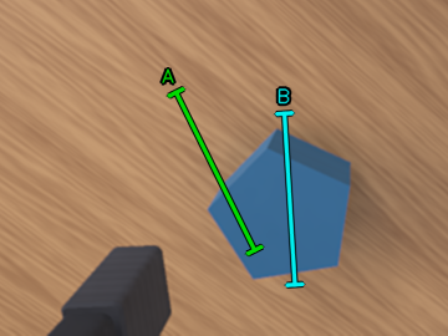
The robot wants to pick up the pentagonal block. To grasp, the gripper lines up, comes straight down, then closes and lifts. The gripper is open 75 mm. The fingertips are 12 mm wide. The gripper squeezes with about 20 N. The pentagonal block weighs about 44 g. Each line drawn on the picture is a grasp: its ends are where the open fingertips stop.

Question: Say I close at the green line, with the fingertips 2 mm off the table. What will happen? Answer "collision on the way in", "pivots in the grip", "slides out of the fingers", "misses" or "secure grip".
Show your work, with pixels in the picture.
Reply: Open fingertips: [176, 92] and [254, 250]
Way in: a finger hits the pentagonal block at [261, 275].
Answer: collision on the way in
